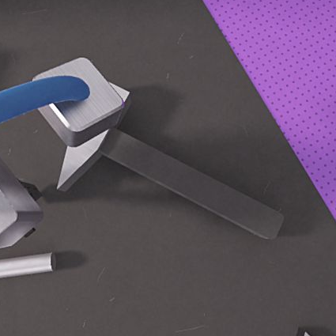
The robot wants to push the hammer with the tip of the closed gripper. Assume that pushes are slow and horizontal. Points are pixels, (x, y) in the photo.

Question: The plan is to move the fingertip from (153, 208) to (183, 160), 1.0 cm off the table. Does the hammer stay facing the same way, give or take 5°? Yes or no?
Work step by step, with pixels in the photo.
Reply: In the photo, it goes mostly up.
The center of mass is at (104, 135).
The push's line passes right of the center of mass.
Pushing up, right of the center of mass, turns it counterclockwise.
Answer: No
